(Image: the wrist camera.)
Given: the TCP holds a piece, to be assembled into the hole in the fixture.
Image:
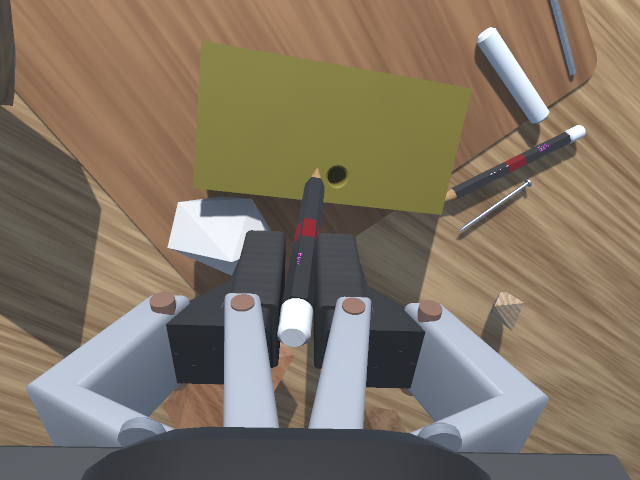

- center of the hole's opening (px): (337,176)
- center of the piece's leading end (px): (317,168)
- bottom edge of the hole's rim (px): (337,186)
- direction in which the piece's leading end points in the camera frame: [0.05, -0.52, 0.85]
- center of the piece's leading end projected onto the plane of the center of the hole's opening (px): (317,168)
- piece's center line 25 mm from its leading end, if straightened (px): (328,180)
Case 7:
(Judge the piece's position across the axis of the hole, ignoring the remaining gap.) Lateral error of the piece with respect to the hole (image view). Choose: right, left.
Left
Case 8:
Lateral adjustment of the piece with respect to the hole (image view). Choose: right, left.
Right
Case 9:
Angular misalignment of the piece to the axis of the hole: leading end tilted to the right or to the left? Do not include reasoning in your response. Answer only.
right
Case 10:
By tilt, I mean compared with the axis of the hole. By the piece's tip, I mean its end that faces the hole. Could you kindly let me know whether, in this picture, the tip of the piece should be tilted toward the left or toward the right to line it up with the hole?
The tip should be tilted toward the left.
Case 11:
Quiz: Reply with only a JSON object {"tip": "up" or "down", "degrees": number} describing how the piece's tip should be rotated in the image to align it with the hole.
{"tip": "down", "degrees": 12.7}
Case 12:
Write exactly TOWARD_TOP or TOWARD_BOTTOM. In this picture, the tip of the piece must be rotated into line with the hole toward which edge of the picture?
TOWARD_BOTTOM
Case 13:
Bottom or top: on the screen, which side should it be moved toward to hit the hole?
bottom
